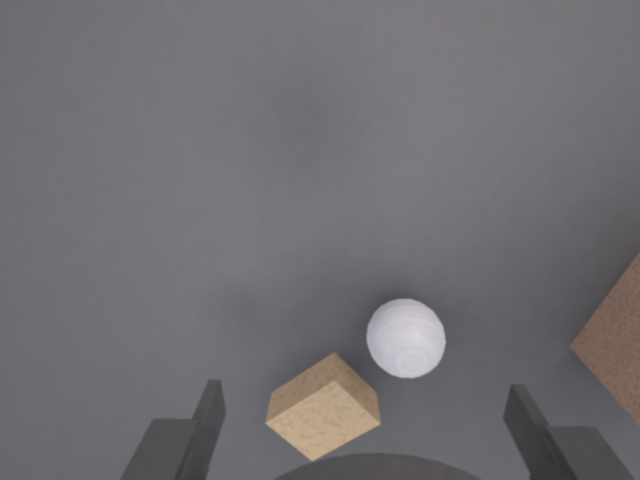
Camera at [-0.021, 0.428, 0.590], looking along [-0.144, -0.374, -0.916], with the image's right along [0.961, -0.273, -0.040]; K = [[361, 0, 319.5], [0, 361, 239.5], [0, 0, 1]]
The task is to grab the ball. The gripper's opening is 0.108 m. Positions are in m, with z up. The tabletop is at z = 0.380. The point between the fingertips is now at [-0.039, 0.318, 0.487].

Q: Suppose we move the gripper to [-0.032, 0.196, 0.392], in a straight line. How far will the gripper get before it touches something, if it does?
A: About 0.129 m

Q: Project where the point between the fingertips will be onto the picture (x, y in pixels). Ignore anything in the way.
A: [400, 413]
